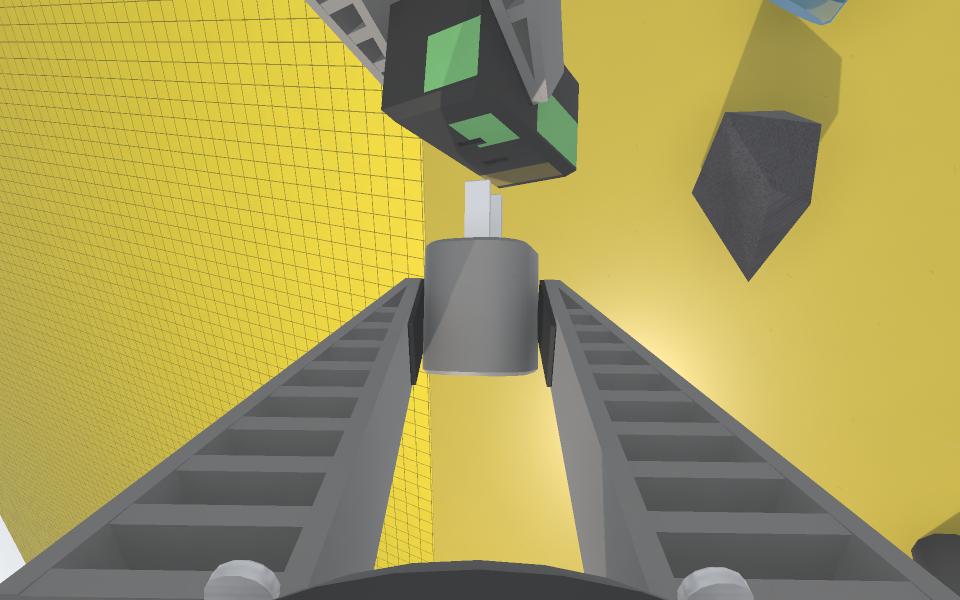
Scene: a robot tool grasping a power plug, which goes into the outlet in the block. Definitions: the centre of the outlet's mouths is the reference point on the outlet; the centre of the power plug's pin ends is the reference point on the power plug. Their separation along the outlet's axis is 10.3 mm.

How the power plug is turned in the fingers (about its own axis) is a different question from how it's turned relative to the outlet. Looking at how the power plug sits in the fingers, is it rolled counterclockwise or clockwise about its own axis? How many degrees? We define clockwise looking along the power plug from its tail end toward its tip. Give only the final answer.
counterclockwise, 15.3°

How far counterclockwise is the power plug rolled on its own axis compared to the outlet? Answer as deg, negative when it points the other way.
-17.8

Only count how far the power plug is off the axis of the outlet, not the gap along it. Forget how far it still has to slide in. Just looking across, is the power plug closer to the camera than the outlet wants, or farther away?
closer

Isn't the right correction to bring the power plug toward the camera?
No

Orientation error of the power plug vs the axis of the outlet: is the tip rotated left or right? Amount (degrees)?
left, 2.5°

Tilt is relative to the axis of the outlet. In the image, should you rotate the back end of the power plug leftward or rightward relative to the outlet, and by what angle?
Leftward, 2.5°

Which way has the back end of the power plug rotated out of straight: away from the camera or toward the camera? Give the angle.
Away from the camera, 3.4°

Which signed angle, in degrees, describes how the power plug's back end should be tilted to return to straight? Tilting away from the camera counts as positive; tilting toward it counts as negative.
-3.4°

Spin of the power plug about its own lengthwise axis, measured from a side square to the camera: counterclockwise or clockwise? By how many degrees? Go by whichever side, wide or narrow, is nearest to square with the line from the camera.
counterclockwise, 15.2°
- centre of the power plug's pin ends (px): [484, 187]
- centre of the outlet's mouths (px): [483, 153]
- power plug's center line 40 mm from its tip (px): [482, 340]
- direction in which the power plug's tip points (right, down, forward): [0.01, -1.00, 0.08]
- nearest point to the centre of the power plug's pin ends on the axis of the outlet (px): [481, 189]
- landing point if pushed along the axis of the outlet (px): [486, 150]
